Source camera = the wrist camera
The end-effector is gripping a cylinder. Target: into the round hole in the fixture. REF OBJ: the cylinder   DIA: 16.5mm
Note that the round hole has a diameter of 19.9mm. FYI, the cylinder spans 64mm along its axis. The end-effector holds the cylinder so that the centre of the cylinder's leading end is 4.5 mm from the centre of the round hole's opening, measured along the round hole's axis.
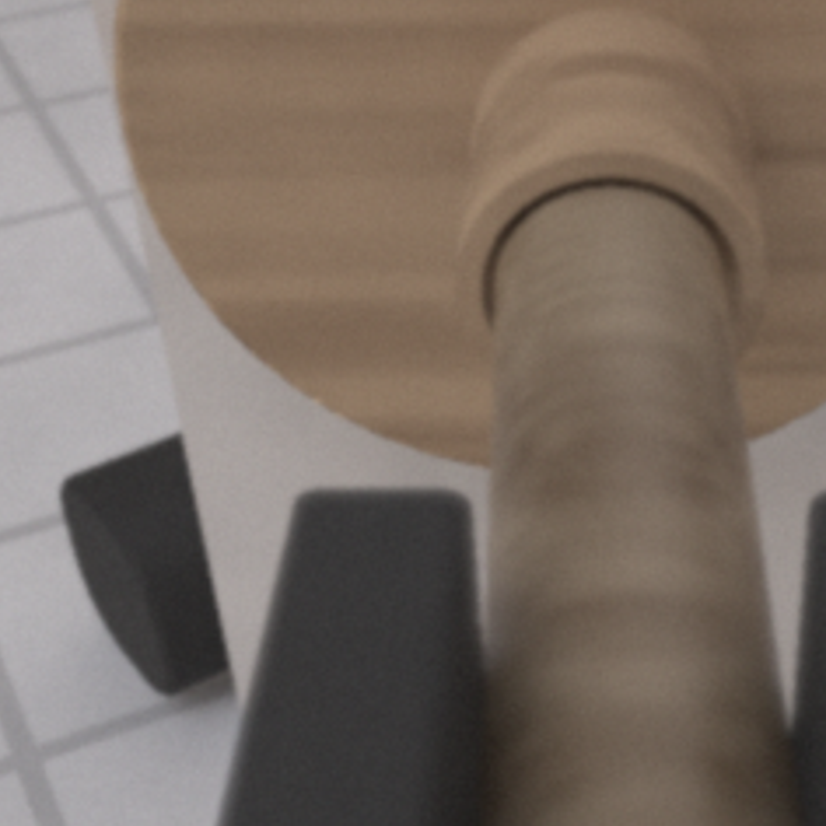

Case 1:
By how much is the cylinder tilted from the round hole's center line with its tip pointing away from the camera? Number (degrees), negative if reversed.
-1
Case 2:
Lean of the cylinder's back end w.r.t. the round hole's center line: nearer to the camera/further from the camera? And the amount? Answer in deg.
1 degree further
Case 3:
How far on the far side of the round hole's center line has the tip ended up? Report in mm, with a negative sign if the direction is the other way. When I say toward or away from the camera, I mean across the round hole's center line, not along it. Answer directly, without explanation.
-4
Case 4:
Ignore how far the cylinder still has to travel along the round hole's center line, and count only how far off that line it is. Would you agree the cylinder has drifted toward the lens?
Yes
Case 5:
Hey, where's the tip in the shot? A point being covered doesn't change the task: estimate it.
(609, 278)
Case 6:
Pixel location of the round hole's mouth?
(611, 293)
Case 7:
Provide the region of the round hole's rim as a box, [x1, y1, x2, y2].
[481, 177, 740, 399]
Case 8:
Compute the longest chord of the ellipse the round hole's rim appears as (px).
260
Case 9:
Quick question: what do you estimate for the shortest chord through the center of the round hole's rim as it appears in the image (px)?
222
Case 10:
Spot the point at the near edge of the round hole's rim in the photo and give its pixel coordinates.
(610, 176)
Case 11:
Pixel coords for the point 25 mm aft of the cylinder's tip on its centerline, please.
(621, 499)
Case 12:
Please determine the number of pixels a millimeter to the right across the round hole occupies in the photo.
13.1
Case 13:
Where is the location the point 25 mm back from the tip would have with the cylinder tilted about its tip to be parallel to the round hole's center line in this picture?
(610, 491)
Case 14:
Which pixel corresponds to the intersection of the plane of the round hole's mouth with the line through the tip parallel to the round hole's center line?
(608, 246)
